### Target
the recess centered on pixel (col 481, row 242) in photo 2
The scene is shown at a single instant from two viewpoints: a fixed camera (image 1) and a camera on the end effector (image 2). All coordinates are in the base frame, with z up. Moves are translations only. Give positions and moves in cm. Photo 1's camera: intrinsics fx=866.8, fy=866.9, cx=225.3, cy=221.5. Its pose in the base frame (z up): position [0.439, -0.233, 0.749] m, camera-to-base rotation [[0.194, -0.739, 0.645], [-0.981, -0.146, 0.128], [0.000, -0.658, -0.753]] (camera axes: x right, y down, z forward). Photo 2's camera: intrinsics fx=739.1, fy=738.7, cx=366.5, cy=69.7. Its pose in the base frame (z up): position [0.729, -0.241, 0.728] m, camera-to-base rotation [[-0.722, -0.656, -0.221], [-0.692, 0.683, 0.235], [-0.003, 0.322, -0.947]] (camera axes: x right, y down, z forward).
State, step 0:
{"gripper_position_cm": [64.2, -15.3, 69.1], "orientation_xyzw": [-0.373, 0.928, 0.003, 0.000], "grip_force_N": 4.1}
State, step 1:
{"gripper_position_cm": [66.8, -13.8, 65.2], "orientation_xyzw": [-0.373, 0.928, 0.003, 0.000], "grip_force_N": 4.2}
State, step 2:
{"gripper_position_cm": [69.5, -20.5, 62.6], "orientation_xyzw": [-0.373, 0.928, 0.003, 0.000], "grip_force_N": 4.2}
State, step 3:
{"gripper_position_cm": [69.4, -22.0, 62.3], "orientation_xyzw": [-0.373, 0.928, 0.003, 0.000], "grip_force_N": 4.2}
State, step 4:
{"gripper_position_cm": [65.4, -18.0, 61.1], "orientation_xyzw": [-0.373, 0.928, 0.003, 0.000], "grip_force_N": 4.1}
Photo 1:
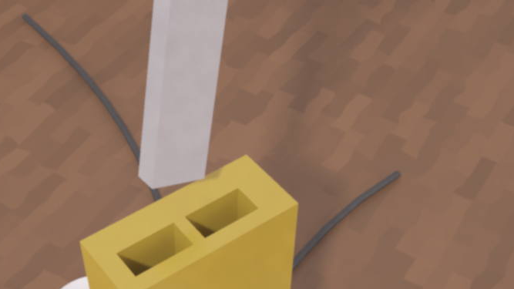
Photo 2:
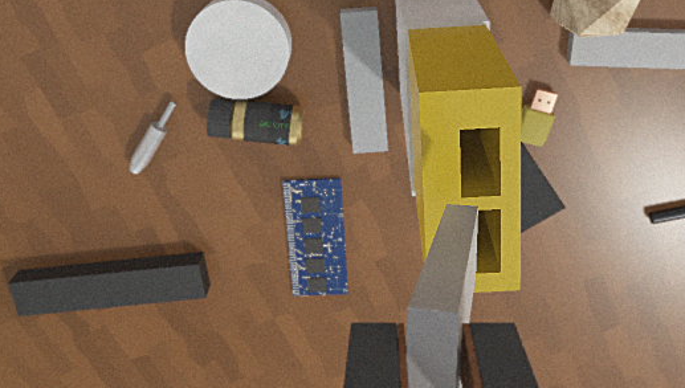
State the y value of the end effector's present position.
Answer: -18.0 cm
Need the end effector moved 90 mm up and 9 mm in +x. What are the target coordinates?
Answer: [66.3, -18.0, 70.1]
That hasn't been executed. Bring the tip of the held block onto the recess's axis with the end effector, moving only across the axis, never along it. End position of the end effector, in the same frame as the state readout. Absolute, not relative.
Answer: [63.8, -17.7, 61.1]
